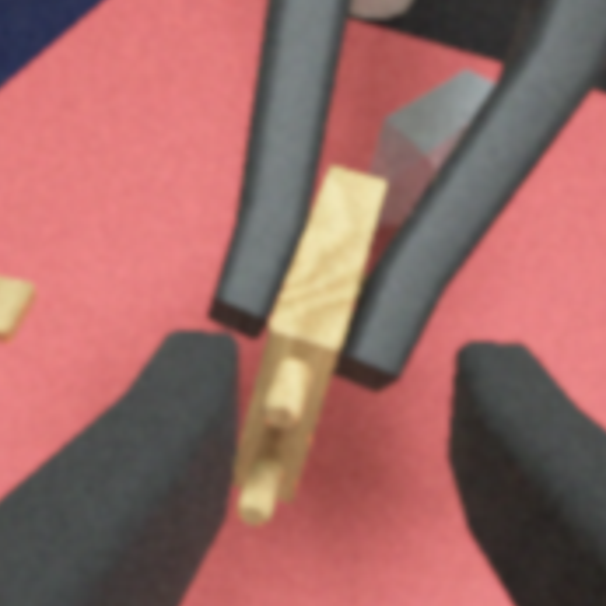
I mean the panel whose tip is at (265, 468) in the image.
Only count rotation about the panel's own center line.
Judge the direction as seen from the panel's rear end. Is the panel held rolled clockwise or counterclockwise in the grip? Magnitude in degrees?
Clockwise, 8°
